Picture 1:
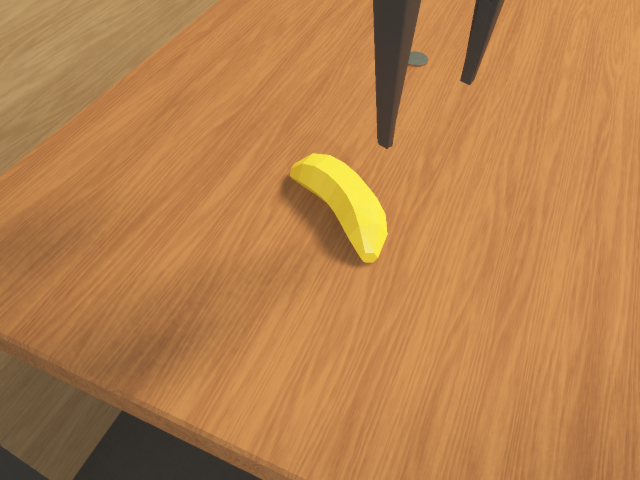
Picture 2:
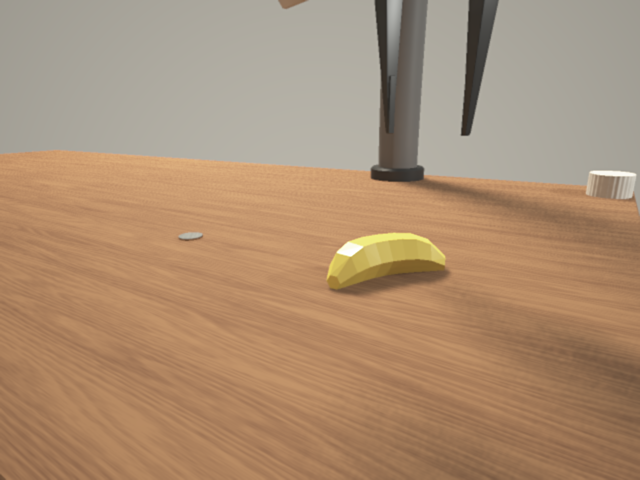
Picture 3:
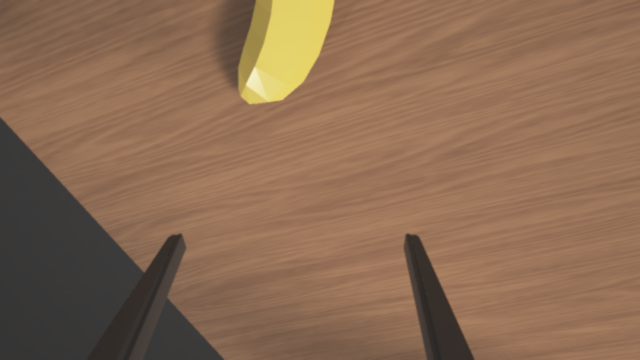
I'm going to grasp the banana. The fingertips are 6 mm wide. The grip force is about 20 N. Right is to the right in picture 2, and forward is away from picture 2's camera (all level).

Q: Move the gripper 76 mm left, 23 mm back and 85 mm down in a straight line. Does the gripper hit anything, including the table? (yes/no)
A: yes
